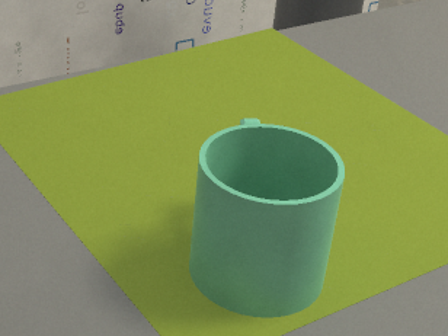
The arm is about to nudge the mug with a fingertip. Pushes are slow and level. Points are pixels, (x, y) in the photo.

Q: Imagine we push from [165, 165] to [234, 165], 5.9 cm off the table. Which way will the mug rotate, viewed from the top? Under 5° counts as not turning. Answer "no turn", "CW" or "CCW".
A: CW
